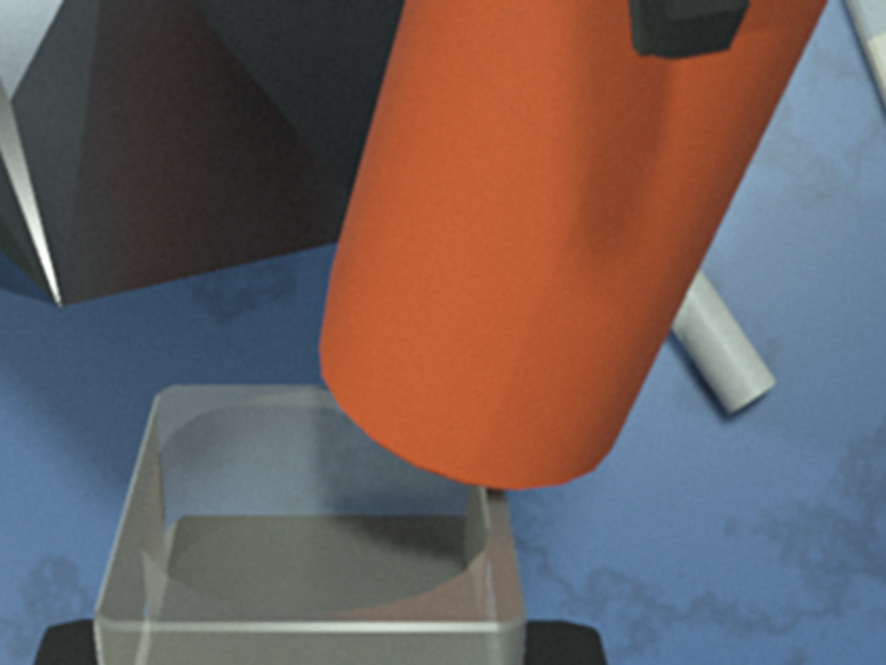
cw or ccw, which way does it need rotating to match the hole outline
ccw
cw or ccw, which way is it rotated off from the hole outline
cw
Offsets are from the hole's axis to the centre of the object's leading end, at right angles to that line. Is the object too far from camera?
Yes
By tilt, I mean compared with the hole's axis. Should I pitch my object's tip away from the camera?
No.
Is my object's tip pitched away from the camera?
Yes.
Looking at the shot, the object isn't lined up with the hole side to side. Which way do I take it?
Left
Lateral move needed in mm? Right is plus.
-11.4 mm
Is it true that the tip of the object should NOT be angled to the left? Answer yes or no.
yes
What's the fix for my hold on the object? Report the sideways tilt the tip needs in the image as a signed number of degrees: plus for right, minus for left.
15°
